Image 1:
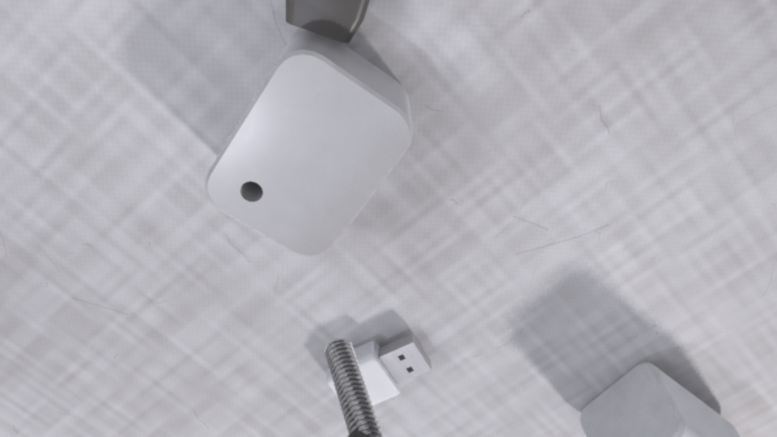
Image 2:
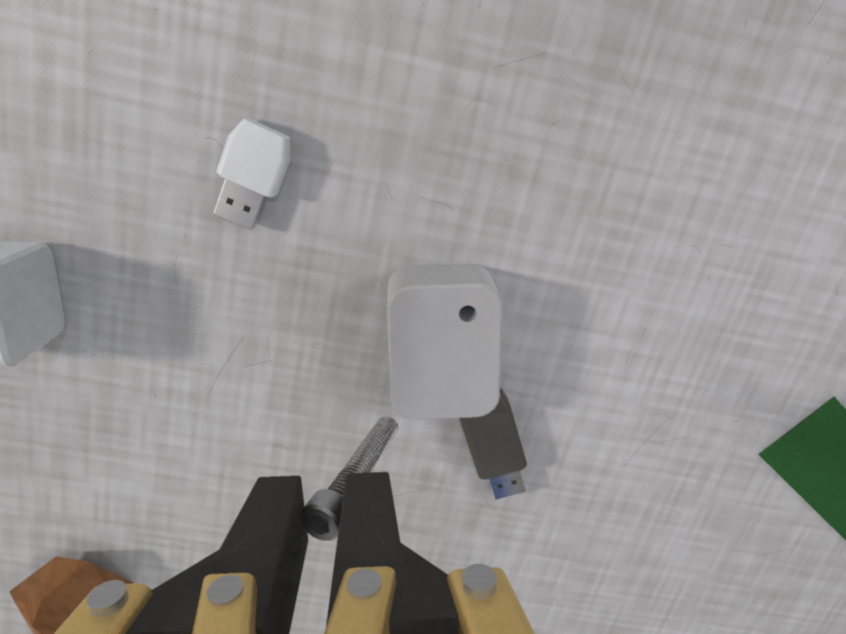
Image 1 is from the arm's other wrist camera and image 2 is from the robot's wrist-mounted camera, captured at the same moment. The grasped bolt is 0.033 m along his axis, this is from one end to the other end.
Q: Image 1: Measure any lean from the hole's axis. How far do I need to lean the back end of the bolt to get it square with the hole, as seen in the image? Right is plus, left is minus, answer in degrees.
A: -19°

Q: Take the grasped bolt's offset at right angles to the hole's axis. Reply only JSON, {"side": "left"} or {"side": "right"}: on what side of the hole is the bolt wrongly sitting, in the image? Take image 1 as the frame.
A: {"side": "right"}

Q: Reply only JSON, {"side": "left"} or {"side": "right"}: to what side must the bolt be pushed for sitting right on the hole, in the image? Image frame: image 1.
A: {"side": "left"}

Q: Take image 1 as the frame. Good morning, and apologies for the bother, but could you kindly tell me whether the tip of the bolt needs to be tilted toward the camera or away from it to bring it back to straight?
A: Away

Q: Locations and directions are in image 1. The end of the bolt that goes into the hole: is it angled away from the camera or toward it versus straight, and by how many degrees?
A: Toward the camera, 6°

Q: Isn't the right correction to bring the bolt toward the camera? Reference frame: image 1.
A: Yes

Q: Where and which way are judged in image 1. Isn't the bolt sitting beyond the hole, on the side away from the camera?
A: Yes
